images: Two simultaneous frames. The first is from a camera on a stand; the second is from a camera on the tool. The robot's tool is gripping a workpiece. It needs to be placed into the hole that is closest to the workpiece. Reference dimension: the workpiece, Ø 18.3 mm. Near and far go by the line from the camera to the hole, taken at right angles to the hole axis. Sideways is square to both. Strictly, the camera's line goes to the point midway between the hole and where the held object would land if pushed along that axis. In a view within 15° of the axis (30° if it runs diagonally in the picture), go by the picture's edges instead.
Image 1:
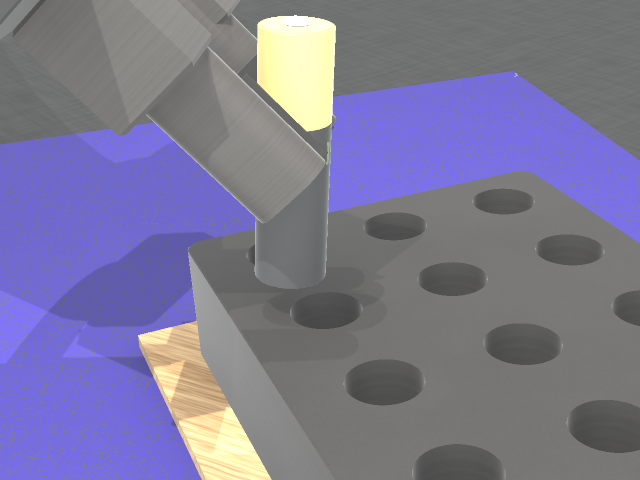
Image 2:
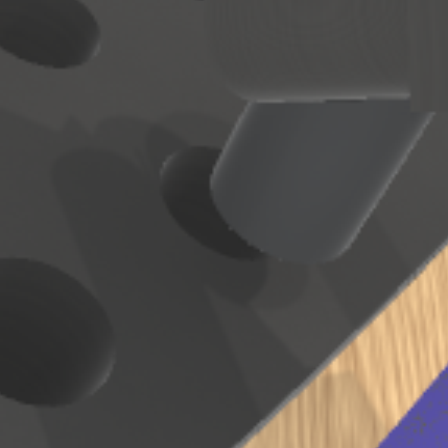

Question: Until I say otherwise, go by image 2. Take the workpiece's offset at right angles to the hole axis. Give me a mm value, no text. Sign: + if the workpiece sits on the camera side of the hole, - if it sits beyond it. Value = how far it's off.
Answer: 6.9
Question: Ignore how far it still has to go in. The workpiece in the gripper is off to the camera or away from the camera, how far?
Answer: To the camera, 6.9 mm.
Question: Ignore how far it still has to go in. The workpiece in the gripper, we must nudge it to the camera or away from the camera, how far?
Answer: Away from the camera, 6.9 mm.
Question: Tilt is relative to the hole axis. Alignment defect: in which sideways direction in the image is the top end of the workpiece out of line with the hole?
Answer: Left
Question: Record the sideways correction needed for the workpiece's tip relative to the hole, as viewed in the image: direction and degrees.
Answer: Left, 6°
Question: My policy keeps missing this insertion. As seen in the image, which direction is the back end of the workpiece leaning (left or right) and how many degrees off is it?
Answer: Left, 6 degrees
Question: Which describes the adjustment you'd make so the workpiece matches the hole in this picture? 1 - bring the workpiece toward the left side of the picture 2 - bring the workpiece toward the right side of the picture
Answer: 1
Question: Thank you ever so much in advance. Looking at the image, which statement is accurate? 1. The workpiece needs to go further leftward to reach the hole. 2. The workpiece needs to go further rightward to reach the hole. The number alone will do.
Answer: 1
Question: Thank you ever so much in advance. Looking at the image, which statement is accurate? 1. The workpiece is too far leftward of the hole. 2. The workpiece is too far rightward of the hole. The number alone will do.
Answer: 2
